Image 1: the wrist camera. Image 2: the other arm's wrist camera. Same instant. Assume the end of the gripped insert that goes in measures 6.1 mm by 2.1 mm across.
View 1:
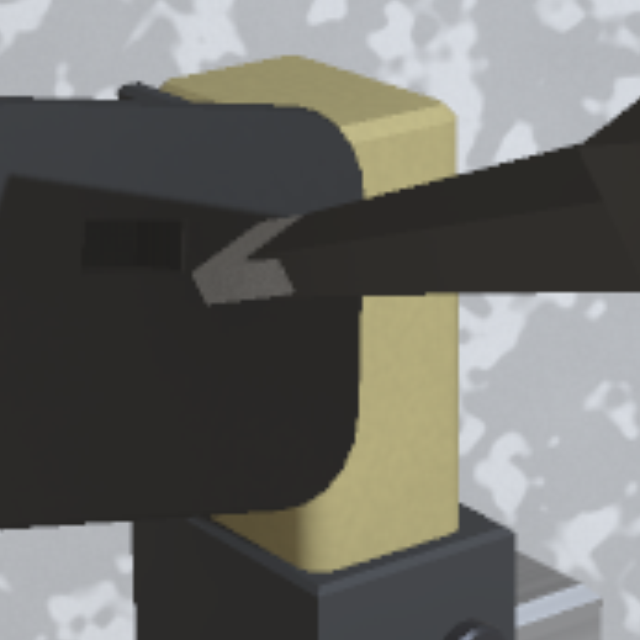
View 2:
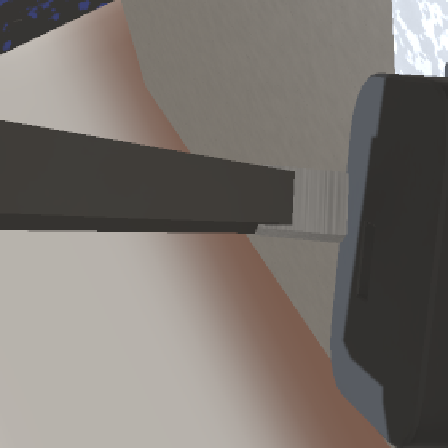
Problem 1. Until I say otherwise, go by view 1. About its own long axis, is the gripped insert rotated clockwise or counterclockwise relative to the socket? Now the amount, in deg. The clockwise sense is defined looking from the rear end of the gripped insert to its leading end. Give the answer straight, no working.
Counterclockwise, 29°

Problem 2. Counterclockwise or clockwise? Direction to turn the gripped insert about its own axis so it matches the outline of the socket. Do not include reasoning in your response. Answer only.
Clockwise

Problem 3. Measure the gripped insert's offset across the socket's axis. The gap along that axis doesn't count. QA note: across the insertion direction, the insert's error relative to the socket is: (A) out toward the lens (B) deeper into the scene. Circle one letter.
B

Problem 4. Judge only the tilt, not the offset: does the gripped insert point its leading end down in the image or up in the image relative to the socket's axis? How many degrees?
Down, 9°

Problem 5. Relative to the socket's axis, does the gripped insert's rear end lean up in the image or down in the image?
Up
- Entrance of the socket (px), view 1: [134, 245]
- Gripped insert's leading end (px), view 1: [232, 263]
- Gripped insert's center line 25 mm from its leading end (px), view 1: [534, 219]
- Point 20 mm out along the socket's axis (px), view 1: [351, 267]
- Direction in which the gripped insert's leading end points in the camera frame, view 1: [-0.55, 0.14, 0.82]
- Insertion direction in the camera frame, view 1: [-0.53, -0.01, 0.85]
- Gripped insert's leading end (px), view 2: [345, 207]
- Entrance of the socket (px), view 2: [365, 261]
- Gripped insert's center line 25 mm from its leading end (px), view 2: [71, 182]
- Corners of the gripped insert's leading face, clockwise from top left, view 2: [348, 172], [346, 235], [342, 243], [344, 180]
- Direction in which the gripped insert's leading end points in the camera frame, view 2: [1.00, 0.09, 0.00]
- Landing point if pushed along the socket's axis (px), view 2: [374, 209]
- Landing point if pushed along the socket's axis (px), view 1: [204, 260]

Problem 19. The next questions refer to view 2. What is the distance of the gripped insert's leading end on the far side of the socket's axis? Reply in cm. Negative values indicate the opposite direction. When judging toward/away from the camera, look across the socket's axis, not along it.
-0.17

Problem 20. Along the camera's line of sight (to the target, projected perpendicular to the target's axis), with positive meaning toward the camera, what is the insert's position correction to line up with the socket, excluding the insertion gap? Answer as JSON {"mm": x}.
{"mm": -1.7}
